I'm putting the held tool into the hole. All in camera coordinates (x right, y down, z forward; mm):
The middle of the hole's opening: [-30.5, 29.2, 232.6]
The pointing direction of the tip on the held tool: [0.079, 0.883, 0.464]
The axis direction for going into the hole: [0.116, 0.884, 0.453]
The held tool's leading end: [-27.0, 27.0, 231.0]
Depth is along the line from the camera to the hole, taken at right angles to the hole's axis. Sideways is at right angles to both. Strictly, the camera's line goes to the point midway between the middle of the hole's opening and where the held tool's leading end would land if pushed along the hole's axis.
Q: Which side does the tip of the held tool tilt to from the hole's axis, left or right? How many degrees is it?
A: Left, 2°
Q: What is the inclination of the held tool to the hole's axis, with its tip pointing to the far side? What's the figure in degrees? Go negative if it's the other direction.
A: 1
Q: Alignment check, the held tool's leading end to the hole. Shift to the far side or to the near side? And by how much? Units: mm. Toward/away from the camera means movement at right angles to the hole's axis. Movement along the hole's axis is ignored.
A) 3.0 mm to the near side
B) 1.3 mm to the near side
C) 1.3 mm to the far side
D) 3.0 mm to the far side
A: C
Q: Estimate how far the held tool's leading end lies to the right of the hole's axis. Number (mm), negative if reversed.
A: 3.7
